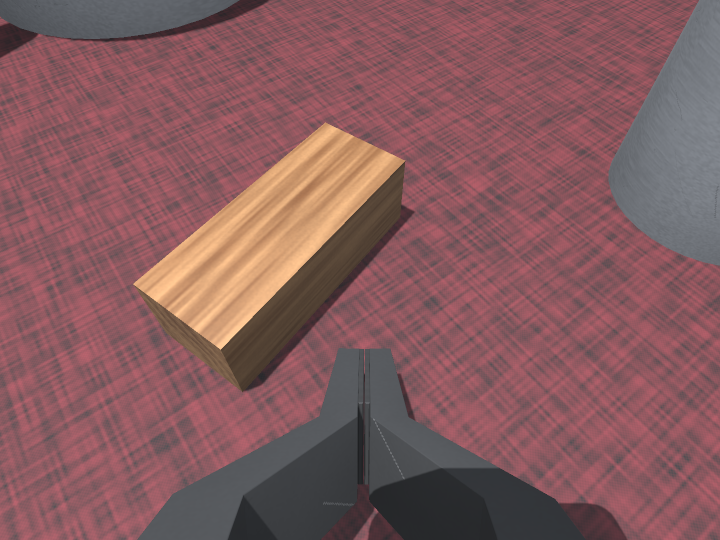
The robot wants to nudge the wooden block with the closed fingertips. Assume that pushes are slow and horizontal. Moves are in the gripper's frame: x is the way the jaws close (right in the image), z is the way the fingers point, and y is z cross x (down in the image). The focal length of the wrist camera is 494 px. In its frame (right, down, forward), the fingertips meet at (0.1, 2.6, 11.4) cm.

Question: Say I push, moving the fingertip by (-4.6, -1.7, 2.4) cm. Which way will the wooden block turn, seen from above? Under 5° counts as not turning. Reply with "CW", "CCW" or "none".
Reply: CW
